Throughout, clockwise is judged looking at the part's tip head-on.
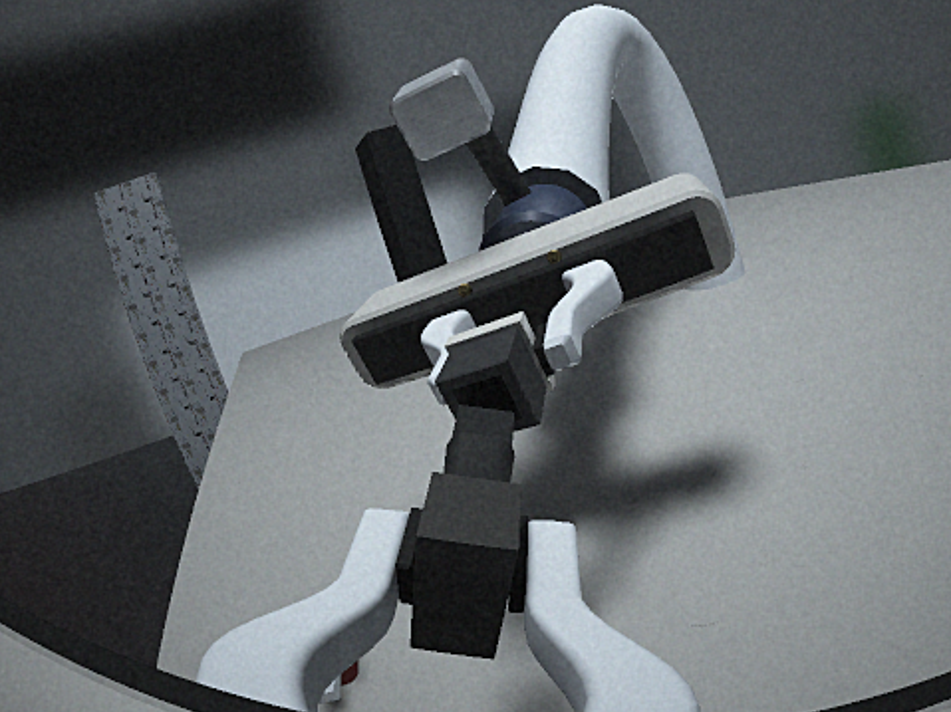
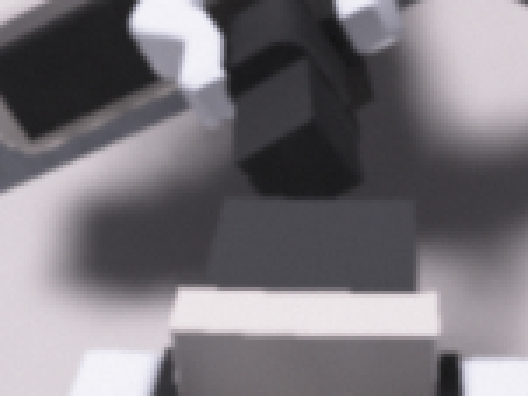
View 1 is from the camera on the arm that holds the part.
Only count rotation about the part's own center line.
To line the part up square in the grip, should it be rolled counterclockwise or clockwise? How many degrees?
Clockwise, 6 degrees
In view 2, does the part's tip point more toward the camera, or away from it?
Toward
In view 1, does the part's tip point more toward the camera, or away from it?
Away
